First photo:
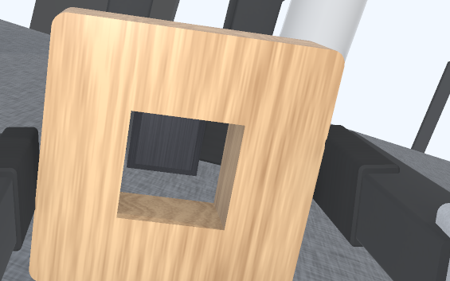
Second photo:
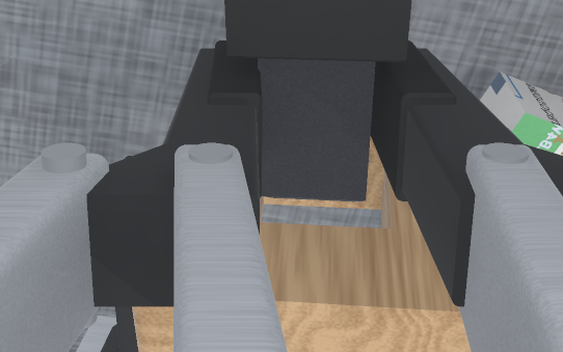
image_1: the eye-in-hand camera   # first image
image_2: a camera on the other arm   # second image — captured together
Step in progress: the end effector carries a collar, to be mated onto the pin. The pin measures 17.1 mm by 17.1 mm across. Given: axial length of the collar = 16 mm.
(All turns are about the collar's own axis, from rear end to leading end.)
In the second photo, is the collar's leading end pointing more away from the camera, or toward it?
toward
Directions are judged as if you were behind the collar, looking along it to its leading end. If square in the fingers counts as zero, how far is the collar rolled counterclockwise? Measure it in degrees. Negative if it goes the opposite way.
-7.9
